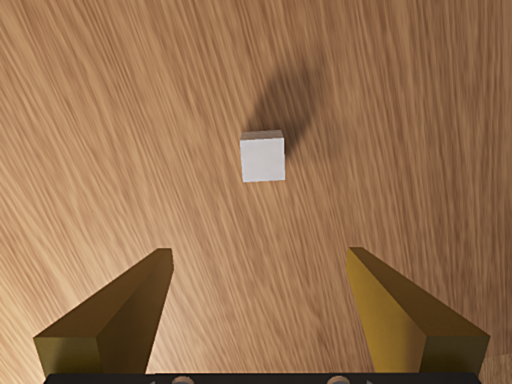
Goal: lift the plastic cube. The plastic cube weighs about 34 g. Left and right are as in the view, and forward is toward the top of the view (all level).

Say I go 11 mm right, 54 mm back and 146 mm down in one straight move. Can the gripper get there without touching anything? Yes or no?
Yes
